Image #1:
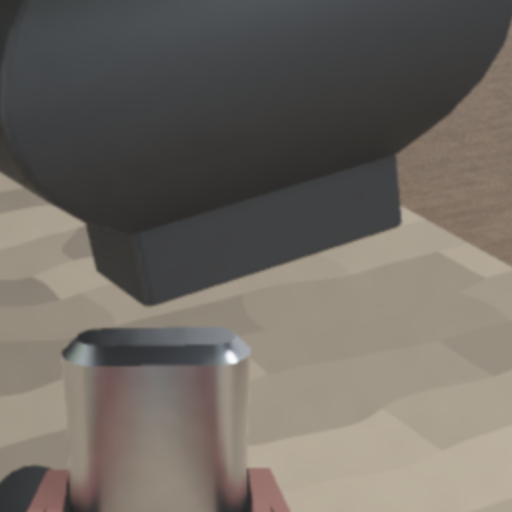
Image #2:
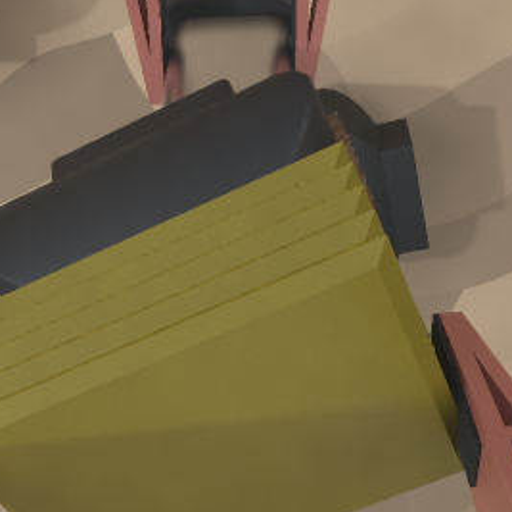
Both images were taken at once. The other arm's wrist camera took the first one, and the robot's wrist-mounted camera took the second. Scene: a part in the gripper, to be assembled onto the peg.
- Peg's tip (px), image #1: (155, 336)
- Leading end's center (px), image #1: (244, 249)
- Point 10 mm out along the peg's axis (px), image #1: (154, 261)
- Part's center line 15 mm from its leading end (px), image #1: (224, 126)
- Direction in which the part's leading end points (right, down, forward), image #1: [0.20, 0.87, 0.45]
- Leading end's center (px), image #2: (159, 163)
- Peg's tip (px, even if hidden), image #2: (225, 131)
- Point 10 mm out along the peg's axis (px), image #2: (224, 160)
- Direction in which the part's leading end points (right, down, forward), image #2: [-0.08, -0.64, 0.76]
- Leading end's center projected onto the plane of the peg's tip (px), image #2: (164, 129)
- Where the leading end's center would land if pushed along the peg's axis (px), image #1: (242, 336)

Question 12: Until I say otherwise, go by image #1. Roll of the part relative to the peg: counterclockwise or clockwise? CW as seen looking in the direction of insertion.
Counterclockwise

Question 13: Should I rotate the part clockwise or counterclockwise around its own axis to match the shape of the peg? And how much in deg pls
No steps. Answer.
21.4 deg clockwise

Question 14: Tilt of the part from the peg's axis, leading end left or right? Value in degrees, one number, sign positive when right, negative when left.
+10.3

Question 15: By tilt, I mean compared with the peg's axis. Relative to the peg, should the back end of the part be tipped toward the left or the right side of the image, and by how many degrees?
Toward the right side, 10.3 degrees

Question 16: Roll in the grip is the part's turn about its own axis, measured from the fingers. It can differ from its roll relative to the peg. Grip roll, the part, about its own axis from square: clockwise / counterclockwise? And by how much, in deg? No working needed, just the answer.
21.2 deg counterclockwise
